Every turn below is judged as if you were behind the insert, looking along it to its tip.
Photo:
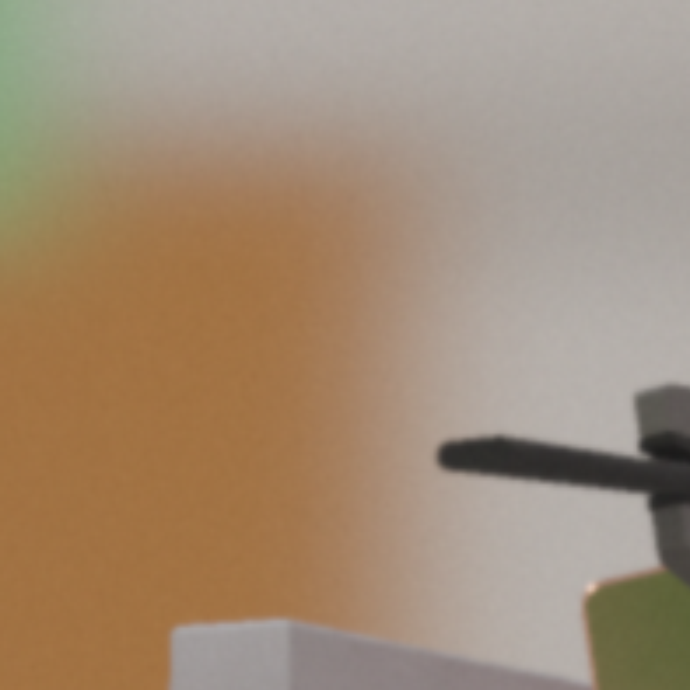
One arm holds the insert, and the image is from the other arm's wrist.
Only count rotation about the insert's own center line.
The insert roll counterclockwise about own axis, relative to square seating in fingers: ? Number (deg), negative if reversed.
+7
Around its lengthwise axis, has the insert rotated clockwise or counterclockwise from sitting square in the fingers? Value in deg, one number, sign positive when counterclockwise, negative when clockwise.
+7
